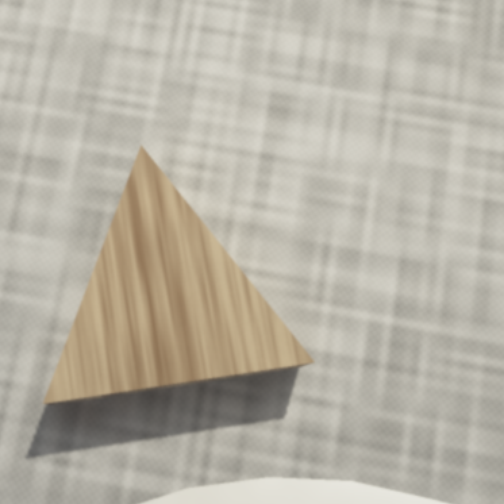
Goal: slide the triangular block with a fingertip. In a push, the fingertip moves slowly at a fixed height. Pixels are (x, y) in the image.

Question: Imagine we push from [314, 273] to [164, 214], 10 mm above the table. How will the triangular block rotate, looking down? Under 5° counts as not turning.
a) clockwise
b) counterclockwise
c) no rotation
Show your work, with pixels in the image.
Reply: In the image, it goes mostly left.
The center of mass is at [164, 305].
The push's line passes above the center of mass.
Pushing left, above the center of mass, turns it counterclockwise.
Answer: b
